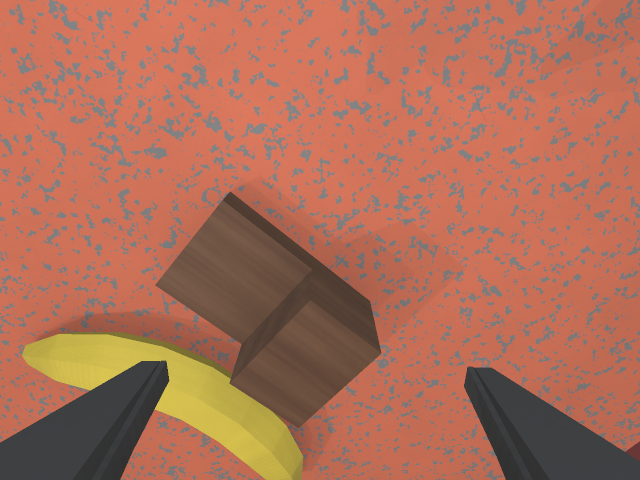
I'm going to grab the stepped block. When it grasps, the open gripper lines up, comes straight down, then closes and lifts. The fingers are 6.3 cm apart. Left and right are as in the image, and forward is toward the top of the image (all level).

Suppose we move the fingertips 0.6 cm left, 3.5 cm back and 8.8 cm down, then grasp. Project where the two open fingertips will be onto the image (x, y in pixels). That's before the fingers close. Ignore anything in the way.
(235, 303) and (375, 306)

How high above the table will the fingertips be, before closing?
2.9 cm

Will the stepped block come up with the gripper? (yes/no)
no

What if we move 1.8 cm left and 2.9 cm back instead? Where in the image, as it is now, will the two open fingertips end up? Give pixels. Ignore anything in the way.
(107, 468) and (371, 473)
